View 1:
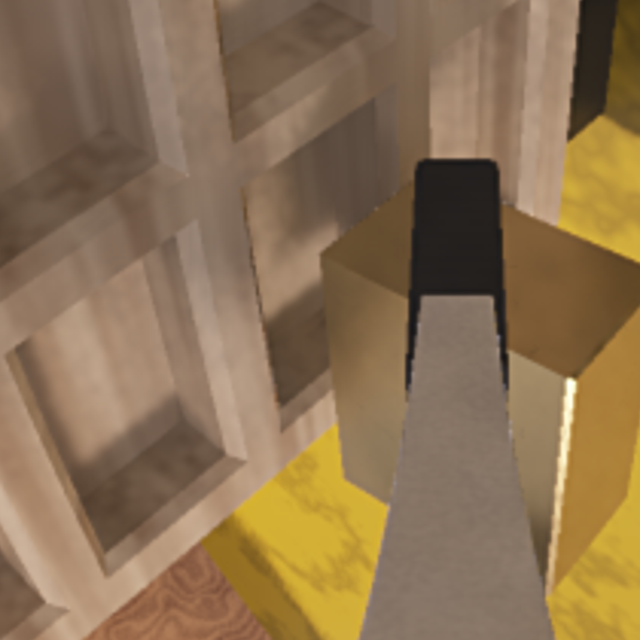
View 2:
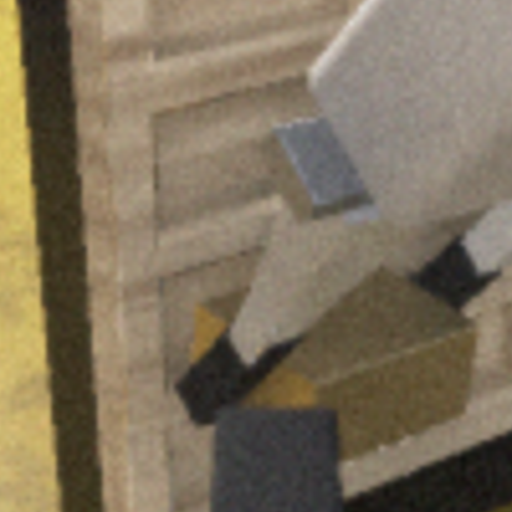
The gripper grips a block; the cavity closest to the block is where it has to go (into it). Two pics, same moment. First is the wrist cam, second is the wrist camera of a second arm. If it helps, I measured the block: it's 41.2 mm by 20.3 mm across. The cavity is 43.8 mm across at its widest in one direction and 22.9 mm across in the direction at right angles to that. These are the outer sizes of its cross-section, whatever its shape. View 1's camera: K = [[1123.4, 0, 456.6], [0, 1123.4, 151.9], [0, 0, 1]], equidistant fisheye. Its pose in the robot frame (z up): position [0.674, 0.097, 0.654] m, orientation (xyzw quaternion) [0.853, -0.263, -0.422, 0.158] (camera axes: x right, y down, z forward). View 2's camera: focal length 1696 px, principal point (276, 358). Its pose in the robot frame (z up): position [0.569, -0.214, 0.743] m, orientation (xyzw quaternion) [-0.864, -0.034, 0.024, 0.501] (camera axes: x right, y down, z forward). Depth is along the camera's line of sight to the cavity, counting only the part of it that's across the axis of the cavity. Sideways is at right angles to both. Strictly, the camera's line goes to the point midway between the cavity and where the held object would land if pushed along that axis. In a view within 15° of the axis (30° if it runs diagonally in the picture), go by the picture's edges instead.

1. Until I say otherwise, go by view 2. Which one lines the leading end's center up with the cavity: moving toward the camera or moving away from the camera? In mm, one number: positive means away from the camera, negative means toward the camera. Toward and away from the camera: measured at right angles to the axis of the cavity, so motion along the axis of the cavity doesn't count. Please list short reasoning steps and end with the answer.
View 2: leading end at (275, 321), cavity at (262, 305)
View 1: leading end at (379, 332), cavity at (334, 269)
Let g be the gap along the axis, d the offset away from view 2's camera, and s the offset downward in view 2
s ≈ 1.2 mm
In view 2 it looks 3.8 mm out along the axis: 0.69 g + 0.73 d = 3.8
In view 1 it looks 9.5 mm out along the axis: 0.86 g - 0.12 d + 0.5 s = 9.5
Solving: g = 9.8 mm, d = -4.0 mm
=> 4.0
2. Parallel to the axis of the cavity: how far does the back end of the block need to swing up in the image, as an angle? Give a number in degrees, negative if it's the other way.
0
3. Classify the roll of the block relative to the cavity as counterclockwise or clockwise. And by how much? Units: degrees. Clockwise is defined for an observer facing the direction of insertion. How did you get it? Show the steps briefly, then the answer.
Across its leading end, its midline runs from (271, 363) to (279, 278)
Matched to the cavity, that would run from (274, 362) to (277, 279)
So it's rolled about 4° clockwise
=> 4° clockwise
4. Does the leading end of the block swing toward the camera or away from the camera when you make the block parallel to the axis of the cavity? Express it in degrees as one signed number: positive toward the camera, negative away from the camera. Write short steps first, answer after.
Leading end at (275, 321)
30 mm back along its center line: (377, 390)
If it were straight, that would be at (370, 385)
The difference has a component of 10.2 px away from the camera
At about 3.66 px/mm, that's 10.2 / 3.66 = 2.8 mm
Its back end leans asin(2.8 / 30) = 5° that way, so its leading end points toward the camera
=> -5
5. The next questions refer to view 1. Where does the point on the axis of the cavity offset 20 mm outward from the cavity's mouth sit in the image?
(447, 344)
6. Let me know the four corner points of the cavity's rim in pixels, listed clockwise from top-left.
(254, 193), (386, 101), (394, 327), (289, 417)
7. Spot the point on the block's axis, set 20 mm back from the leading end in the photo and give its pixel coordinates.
(504, 397)
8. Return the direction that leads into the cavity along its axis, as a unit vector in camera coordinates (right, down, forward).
[-0.77, -0.42, 0.48]
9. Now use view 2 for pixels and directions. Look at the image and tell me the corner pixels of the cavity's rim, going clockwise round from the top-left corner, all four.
(168, 284), (350, 226), (348, 325), (172, 387)
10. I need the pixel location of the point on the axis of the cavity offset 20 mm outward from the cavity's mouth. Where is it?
(322, 345)
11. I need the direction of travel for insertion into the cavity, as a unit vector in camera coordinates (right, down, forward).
[-0.58, -0.40, 0.71]
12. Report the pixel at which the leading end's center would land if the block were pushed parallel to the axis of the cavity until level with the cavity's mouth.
(247, 302)
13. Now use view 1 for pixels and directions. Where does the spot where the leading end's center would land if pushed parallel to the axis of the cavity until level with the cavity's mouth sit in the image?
(326, 296)
